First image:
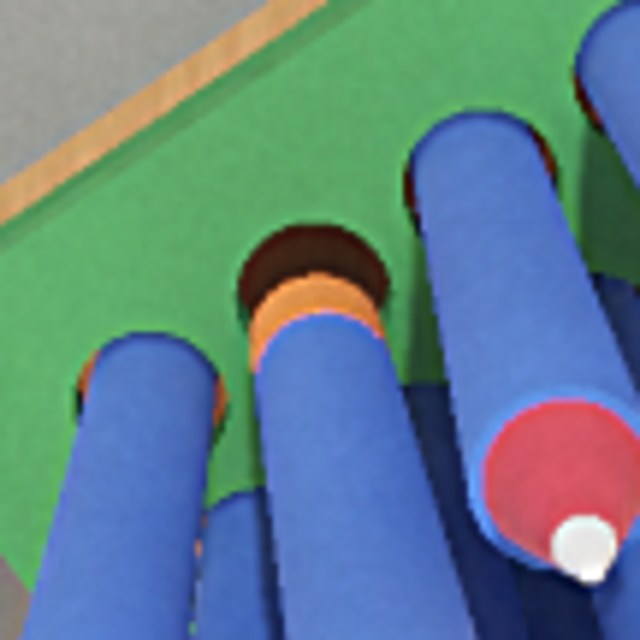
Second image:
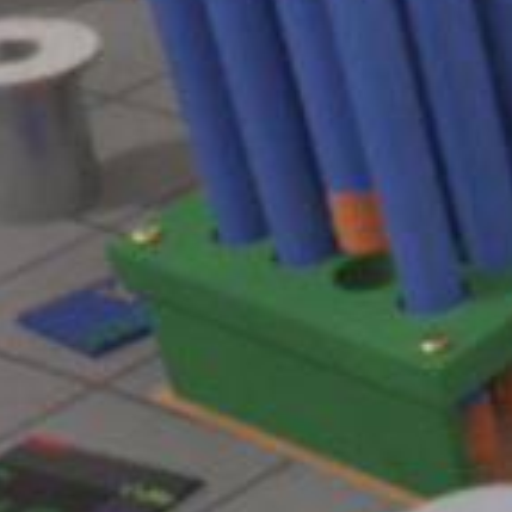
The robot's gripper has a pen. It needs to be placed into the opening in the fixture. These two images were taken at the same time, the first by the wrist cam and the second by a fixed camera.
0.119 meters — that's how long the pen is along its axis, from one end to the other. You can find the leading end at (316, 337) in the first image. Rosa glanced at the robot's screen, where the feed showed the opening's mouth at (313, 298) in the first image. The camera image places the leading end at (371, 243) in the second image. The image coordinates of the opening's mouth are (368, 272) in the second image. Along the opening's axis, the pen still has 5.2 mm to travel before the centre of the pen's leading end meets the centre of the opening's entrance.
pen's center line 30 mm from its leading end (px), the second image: (329, 81)
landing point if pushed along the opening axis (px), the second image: (378, 269)
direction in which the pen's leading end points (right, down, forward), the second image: [0.14, 0.78, 0.61]
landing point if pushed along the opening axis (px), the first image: (316, 320)
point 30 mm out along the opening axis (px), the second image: (327, 116)
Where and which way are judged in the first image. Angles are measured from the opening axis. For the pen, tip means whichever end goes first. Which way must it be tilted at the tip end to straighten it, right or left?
right
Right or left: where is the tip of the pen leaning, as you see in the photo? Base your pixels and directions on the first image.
left
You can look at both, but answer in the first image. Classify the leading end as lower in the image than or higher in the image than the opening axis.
lower
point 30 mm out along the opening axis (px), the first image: (315, 407)
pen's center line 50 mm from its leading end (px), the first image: (362, 556)
